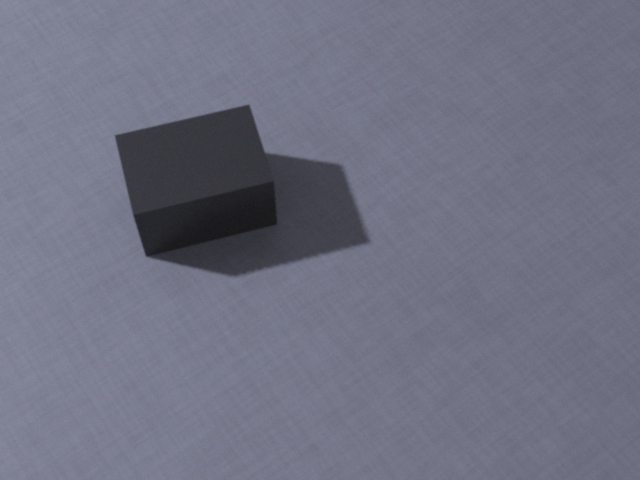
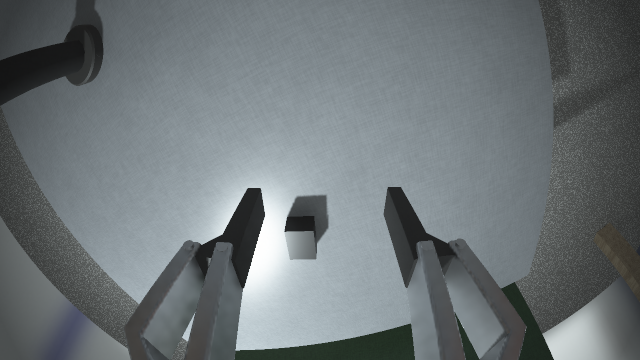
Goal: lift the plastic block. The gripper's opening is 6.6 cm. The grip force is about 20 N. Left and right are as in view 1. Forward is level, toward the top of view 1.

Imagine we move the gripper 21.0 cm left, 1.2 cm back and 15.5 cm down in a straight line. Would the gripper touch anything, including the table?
No
